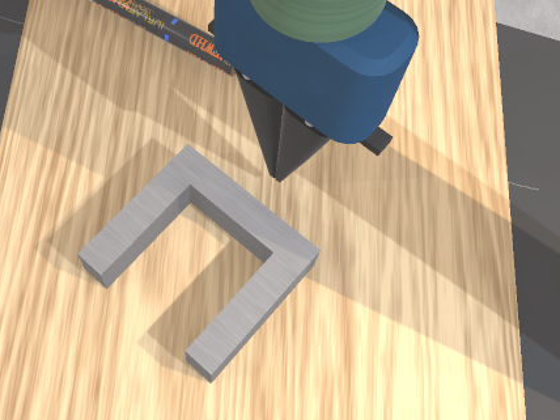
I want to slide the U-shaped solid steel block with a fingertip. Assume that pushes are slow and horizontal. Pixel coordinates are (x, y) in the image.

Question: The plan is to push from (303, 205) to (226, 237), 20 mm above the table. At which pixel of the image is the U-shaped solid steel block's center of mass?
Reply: (209, 248)

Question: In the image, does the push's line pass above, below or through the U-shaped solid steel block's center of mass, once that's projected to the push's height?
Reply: Through it

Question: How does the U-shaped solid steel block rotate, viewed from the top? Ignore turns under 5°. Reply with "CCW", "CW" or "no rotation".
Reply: no rotation
